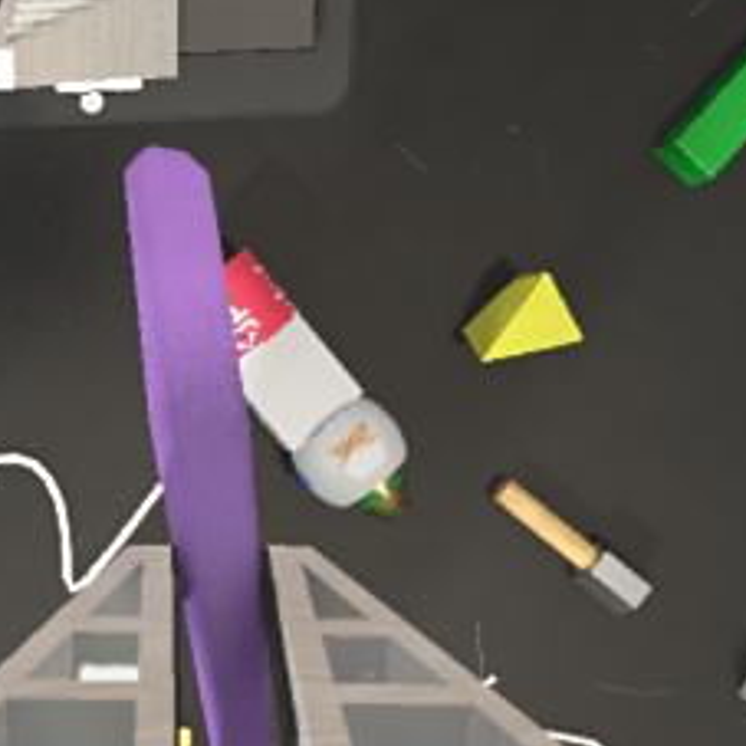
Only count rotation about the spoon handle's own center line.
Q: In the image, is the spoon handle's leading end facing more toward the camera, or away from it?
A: Away
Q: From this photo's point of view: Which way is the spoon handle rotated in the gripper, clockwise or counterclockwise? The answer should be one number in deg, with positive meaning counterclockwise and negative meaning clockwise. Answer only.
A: -15.9
